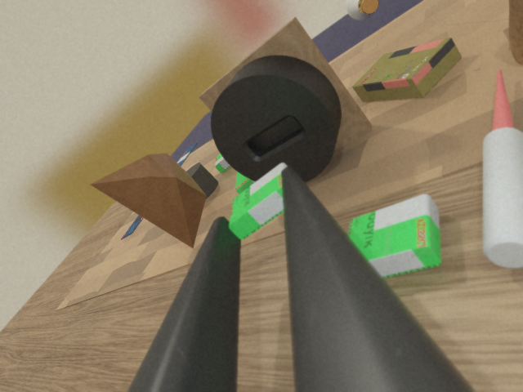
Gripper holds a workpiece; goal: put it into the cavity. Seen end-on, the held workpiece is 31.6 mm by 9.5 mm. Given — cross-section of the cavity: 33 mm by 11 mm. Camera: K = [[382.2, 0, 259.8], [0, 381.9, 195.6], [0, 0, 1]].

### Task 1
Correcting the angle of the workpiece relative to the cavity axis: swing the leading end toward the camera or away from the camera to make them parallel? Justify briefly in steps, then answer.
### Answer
Leading end at (262, 188)
20 mm back along its center line: (263, 208)
If it were straight, that would be at (250, 217)
The difference has a component of 10.4 px toward the camera
At about 1.62 px/mm, that's 10.4 / 1.62 = 6.4 mm
Its back end leans asin(6.4 / 20) = 19° that way, so its leading end points away from the camera
Answer: Toward
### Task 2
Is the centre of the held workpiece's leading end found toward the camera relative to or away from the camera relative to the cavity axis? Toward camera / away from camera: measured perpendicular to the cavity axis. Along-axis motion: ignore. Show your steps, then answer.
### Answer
Leading end at (262, 188), cavity at (273, 139)
Gap along the axis ≈ 35.3 mm
Pushed straight in, it lands at (280, 147)
Its miss has a component of 4.4 px away from the camera
Scale that way ≈ 1.53 px/mm
Offset = 4.4 / 1.53 = 2.9 mm
Answer: Away
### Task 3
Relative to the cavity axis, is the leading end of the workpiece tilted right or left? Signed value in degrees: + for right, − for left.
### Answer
-10
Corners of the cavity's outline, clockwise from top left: (244, 145), (290, 116), (303, 133), (257, 160)
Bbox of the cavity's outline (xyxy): [244, 116, 303, 160]
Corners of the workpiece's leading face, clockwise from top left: (231, 200), (283, 161), (295, 176), (243, 213)
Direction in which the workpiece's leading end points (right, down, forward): [0.00, -0.45, 0.89]
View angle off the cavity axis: 35°
